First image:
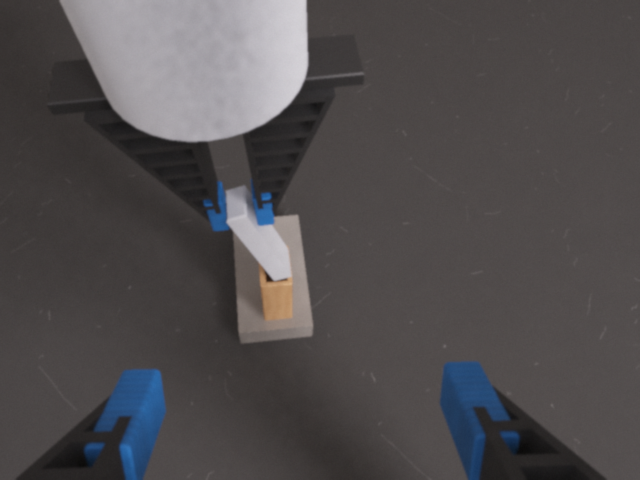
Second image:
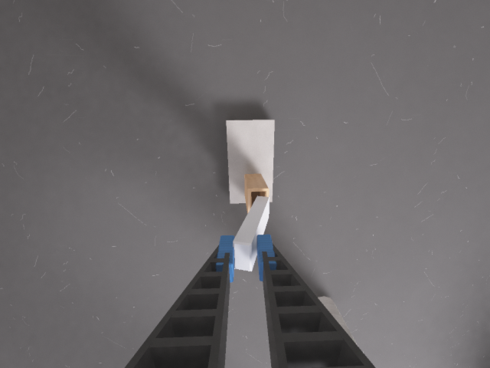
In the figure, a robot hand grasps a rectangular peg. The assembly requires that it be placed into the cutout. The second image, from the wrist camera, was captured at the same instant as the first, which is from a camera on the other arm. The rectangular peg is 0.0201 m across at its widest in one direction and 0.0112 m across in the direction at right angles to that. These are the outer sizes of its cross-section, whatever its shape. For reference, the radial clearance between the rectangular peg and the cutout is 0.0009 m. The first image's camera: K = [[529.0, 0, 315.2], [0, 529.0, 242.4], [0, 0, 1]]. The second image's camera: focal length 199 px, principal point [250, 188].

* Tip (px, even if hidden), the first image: [281, 265]
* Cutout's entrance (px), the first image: [274, 265]
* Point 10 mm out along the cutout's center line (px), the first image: [274, 257]
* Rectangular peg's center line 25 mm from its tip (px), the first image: [268, 246]
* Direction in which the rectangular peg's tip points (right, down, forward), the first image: [0.27, 0.47, 0.84]
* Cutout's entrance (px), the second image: [258, 202]
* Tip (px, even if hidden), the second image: [263, 206]
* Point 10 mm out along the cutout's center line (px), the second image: [259, 207]
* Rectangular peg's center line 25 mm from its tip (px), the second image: [258, 218]
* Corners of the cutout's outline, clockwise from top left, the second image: [251, 192], [265, 191], [264, 213], [251, 213]
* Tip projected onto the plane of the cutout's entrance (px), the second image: [262, 204]
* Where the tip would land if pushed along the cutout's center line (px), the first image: [281, 267]
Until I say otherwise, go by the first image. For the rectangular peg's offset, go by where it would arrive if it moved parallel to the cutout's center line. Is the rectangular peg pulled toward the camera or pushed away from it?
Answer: pulled
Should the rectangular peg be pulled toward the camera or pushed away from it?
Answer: pushed
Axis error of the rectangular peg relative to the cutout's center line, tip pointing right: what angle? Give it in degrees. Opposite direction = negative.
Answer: 18
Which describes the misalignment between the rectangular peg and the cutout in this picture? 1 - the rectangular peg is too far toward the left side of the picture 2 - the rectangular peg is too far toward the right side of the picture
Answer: 2
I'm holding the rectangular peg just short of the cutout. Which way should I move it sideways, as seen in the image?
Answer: Left.
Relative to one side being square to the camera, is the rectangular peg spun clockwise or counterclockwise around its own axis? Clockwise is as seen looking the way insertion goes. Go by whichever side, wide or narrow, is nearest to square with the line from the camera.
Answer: Clockwise
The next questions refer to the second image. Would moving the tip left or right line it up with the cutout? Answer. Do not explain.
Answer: Left
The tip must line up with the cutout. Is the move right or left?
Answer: Left
